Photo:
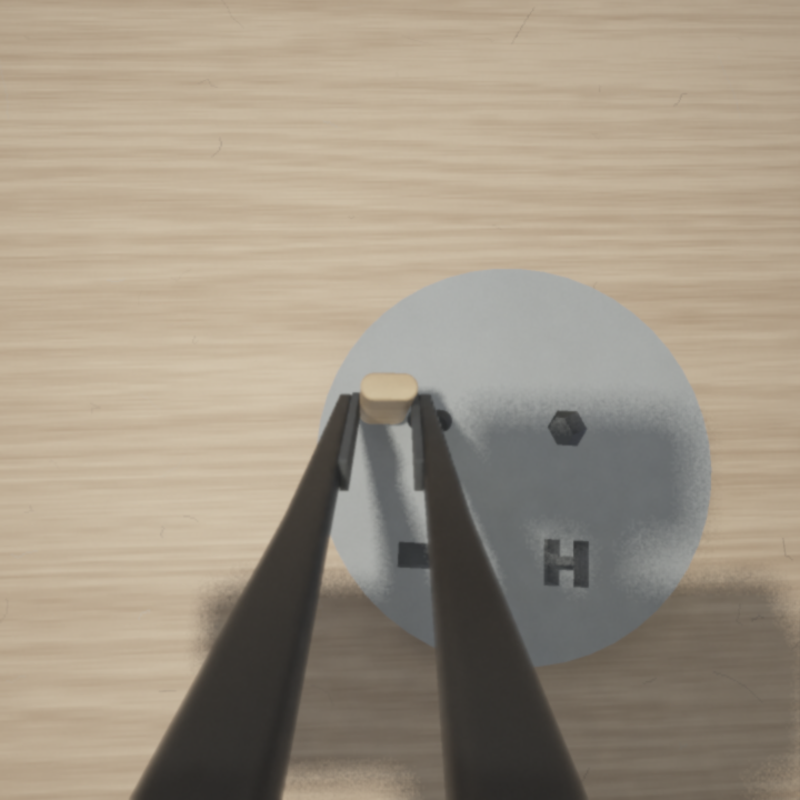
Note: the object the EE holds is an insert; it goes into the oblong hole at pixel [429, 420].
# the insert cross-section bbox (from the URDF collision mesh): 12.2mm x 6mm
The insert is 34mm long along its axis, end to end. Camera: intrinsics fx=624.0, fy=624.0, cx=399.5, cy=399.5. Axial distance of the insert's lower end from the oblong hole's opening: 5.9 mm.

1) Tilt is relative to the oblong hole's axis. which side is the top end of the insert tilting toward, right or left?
right
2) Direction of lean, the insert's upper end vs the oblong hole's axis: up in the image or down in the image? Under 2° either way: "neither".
neither
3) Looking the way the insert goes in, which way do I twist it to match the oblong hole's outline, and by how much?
Clockwise, 3°
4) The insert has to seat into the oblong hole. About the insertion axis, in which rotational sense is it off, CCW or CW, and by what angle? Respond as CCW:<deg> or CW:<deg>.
CCW:3
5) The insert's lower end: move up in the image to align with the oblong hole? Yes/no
No
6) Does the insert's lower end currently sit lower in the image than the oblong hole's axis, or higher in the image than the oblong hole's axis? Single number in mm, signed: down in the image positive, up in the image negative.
-1
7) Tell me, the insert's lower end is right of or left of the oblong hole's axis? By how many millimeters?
13 mm left
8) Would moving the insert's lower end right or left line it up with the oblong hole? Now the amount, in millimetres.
13 mm right
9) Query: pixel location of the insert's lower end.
(382, 413)
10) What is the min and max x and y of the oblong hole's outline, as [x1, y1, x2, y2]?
[407, 408, 452, 432]
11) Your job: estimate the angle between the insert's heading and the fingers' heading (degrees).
32
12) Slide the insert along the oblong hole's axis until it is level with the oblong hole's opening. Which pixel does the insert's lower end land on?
(382, 416)
